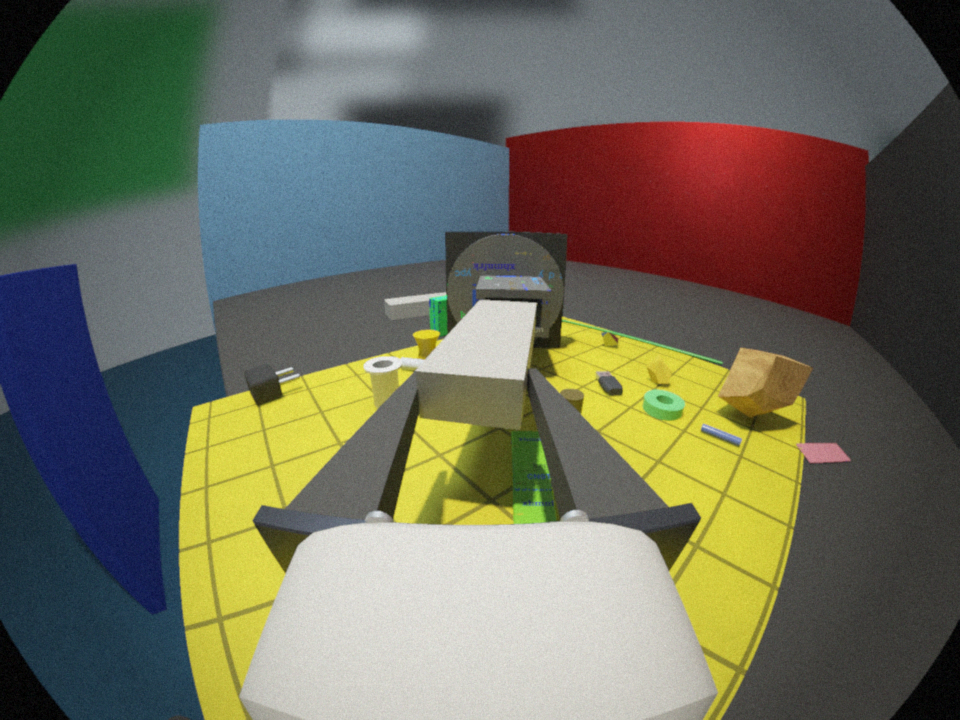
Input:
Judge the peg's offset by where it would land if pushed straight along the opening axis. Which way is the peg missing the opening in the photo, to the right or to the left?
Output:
It's missing it to the left.
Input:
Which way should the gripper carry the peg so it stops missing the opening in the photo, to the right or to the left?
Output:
It should carry it to the right.
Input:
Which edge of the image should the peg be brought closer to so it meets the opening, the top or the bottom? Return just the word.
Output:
bottom
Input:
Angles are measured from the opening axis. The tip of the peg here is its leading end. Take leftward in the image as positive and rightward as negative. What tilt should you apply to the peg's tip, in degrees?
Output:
8°
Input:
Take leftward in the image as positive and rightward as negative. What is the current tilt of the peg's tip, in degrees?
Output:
-8°
